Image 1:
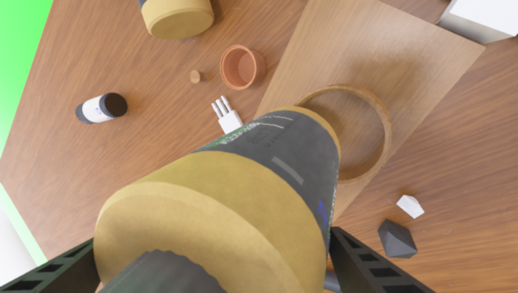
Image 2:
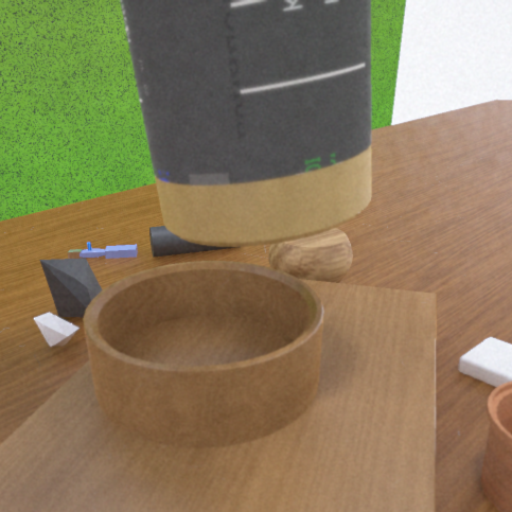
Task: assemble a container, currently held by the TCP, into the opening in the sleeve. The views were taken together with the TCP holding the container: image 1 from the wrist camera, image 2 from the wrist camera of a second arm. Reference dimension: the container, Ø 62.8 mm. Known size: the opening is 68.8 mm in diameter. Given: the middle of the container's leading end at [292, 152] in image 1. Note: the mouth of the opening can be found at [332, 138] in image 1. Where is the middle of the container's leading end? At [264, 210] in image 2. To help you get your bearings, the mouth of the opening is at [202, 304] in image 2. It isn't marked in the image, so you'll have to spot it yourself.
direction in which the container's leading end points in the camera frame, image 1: [0.35, -0.29, 0.89]

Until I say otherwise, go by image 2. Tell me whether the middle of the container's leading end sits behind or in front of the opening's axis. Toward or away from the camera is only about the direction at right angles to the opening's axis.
behind

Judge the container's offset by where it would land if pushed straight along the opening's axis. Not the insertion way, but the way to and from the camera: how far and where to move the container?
8 mm closer to the camera

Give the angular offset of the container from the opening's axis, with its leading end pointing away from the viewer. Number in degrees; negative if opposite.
0
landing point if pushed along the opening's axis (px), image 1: [304, 141]
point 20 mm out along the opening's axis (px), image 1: [326, 146]
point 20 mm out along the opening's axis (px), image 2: [199, 246]

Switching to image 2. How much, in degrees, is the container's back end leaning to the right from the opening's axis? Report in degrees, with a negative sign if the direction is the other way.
-6

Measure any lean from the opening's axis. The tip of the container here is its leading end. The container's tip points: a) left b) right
b
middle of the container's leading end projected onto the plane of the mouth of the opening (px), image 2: [263, 292]
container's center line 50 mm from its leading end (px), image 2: [246, 28]
